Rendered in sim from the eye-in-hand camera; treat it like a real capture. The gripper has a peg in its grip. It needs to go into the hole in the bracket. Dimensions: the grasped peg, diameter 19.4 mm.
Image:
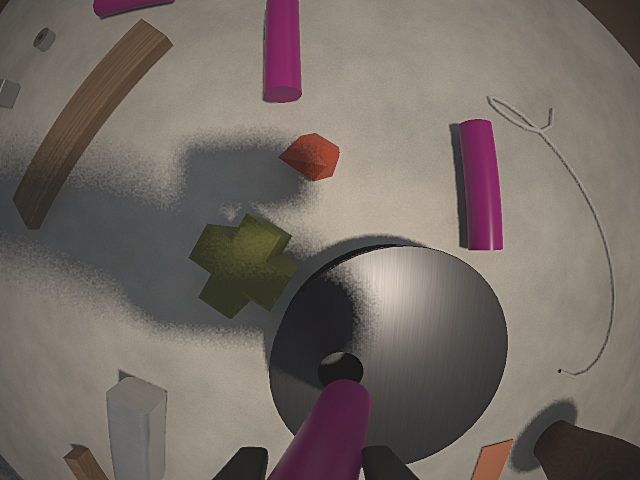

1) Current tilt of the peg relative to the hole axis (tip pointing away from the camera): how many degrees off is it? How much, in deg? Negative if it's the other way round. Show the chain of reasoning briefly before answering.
Tip at (345, 402)
30 mm back along its center line: (330, 443)
If it were straight, that would be at (353, 453)
The difference has a component of 11.8 px closer to the camera
At about 2.5 px/mm, that's 11.8 / 2.5 = 4.7 mm
Its tail end leans asin(4.7 / 30) = 9° that way, so its tip points farther from the camera
Answer: 9
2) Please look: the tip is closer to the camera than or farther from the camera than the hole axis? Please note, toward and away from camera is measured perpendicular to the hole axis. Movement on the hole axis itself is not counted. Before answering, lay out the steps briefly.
Tip at (345, 402), hole at (340, 372)
Gap along the axis ≈ 21.7 mm
Pushed straight in, it lands at (340, 377)
Its miss has a component of 4.8 px farther from the camera
Scale that way ≈ 1.99 px/mm
Offset = 4.8 / 1.99 = 2.4 mm
Answer: Farther
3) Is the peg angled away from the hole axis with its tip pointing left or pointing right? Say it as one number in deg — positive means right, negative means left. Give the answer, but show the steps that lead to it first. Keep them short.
Tip at (345, 402)
30 mm back along its center line: (330, 443)
If it were straight, that would be at (353, 453)
The difference has a component of 21.3 px left
At about 3.54 px/mm, that's 21.3 / 3.54 = 6.0 mm
Its tail end leans asin(6.0 / 30) = 12° that way, so its tip points right
Answer: 12
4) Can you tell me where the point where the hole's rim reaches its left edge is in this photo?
(317, 376)
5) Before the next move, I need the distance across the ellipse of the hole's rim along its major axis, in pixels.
46 px
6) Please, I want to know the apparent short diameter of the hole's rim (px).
40 px
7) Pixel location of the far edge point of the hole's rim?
(344, 392)
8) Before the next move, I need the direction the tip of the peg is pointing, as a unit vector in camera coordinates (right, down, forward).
[0.22, 0.11, 0.97]
